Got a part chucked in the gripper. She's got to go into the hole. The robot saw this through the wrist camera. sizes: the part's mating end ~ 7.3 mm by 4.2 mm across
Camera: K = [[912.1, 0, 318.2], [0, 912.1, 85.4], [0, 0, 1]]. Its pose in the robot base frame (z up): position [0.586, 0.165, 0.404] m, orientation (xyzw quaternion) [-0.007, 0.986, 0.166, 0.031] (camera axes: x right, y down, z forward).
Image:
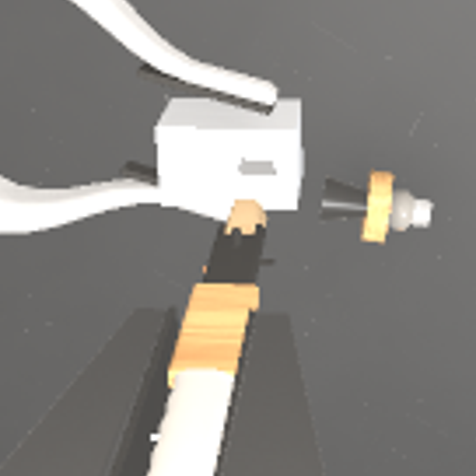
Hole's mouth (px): [256, 164]
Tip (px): [247, 209]
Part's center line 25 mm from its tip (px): [227, 290]
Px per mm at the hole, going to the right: 5.1
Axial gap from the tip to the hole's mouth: 11 mm
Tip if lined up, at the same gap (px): [249, 191]
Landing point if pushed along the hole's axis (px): [254, 181]
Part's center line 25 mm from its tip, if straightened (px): [227, 285]
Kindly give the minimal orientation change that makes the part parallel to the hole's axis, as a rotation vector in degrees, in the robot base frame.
[2, 0, 0]
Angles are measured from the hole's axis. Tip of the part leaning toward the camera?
Yes
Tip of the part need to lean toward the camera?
No
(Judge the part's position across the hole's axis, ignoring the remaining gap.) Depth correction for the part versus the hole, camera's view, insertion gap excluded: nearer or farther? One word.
nearer
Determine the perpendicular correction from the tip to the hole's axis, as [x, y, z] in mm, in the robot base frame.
[-0.4, -3.7, 0.1]
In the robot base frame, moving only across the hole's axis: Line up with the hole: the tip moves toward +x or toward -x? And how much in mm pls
0 mm
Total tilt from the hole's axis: 2 deg
